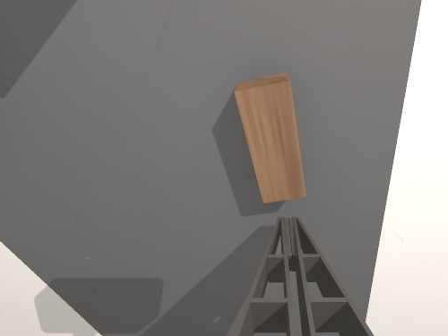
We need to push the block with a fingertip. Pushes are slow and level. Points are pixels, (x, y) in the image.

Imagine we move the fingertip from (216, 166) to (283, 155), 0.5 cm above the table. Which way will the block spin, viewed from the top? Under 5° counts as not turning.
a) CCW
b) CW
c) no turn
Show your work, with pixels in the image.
In the image, it goes mostly right.
The center of mass is at (274, 143).
The push's line passes below the center of mass.
Pushing right, below the center of mass, turns it counterclockwise.
Answer: a
